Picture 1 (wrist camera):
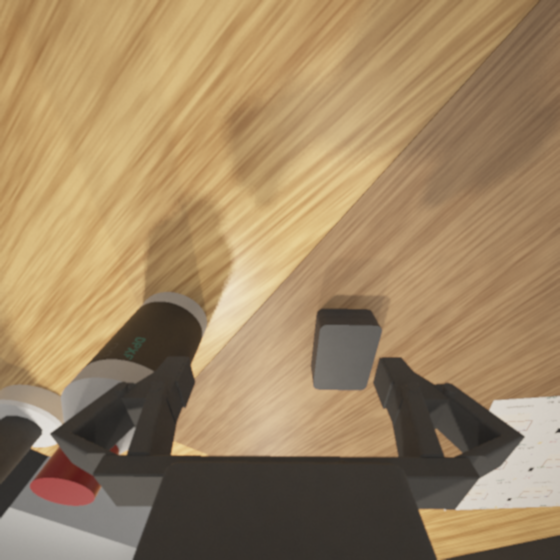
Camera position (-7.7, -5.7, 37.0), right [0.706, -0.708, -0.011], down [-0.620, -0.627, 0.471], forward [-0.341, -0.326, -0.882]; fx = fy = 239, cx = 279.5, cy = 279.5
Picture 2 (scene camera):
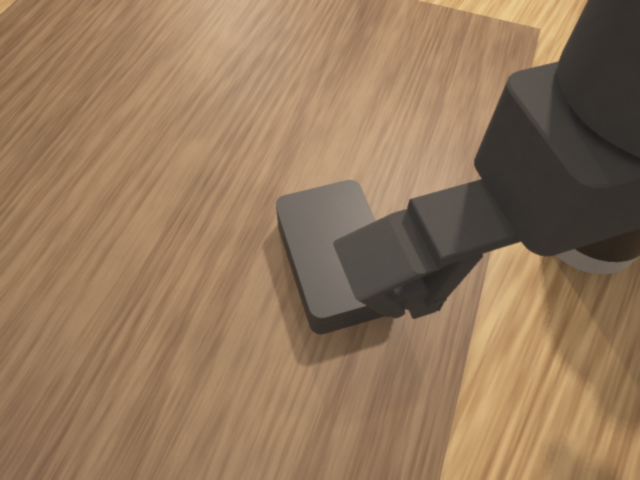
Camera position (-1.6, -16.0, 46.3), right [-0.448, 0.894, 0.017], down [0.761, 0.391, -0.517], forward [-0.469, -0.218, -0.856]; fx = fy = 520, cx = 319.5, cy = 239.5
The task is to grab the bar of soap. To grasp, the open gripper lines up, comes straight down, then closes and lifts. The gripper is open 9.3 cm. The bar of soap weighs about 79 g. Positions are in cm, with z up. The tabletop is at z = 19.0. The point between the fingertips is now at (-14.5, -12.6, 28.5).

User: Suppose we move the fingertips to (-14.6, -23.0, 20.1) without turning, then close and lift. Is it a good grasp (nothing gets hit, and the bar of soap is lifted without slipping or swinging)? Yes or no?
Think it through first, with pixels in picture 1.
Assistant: Open fingertips: (310, 354) and (407, 354)
Their height above the table: 1.1 cm
Way in: clear.
The fingers overlap it by 1.3 cm from their tips.
Width at the pads: 5.2 cm
Once gripped, the pads press on it head-on.
Weight: about 79 g
Center of mass: (342, 351), 0.5 cm horizontally from the middle of where it's gripped
The pads can hold that.
Answer: Yes

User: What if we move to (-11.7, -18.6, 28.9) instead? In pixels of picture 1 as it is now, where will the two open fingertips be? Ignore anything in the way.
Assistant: (312, 406) and (488, 407)

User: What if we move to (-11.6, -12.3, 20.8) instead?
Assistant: (246, 265) and (371, 264)

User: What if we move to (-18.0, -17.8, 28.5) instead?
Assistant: (227, 438) and (376, 439)

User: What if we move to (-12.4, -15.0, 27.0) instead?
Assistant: (257, 351) and (423, 351)
